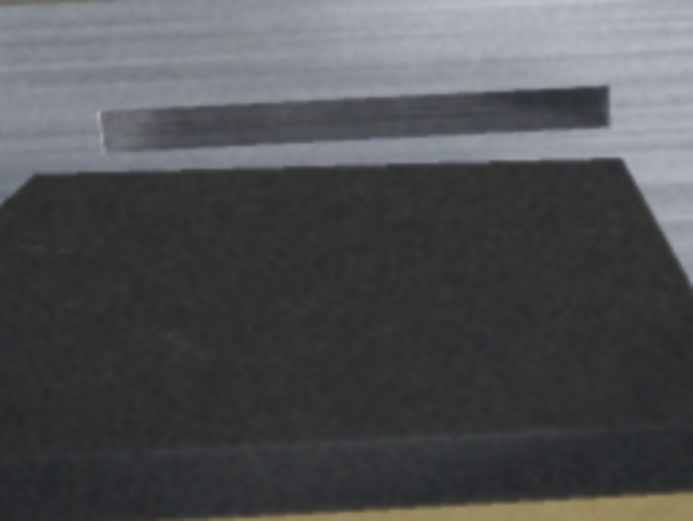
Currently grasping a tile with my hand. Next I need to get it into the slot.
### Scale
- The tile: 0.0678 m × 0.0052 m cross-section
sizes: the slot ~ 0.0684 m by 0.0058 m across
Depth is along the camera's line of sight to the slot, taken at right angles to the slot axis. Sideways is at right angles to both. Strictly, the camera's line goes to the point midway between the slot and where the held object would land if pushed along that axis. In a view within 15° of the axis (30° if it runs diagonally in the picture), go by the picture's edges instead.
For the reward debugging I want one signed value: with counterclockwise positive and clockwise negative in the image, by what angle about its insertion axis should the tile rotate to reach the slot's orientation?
2.7°
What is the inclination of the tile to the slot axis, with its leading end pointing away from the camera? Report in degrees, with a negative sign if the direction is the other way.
1.4
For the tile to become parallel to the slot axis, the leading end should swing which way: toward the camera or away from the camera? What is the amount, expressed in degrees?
toward, 1.4 deg
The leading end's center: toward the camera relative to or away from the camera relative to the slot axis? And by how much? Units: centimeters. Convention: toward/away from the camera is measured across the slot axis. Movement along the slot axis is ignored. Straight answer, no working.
away, 0.22 cm
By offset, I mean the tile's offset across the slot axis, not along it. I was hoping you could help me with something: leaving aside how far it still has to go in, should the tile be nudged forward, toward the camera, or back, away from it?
forward
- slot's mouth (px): [355, 120]
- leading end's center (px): [336, 185]
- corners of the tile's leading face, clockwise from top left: [36, 172], [621, 156], [621, 198], [39, 216]
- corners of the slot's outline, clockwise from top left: [99, 111], [607, 86], [609, 128], [103, 153]
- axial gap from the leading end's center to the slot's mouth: 1.69 cm
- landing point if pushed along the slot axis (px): [356, 137]
